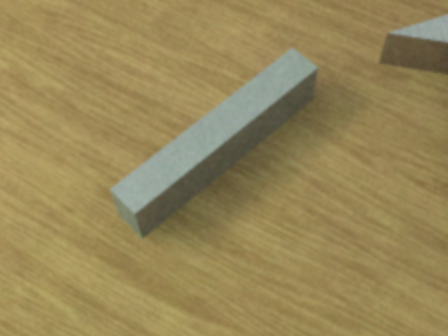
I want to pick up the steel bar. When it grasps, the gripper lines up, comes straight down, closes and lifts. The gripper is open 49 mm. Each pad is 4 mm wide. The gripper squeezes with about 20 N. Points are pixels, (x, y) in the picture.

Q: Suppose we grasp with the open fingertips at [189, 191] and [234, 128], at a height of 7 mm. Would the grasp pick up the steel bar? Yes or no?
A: No
